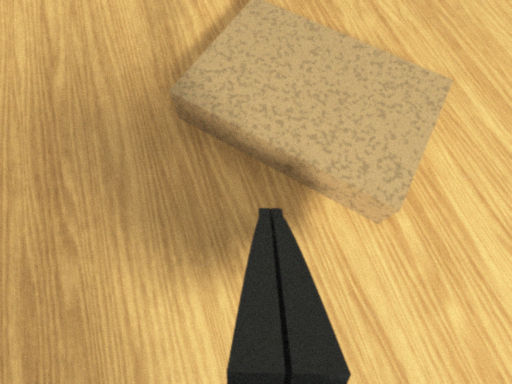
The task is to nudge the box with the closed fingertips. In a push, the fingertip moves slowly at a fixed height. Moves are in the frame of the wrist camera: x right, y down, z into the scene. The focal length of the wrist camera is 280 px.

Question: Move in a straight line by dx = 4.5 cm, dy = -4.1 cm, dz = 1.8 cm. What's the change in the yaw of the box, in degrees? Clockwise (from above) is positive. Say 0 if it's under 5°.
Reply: -18
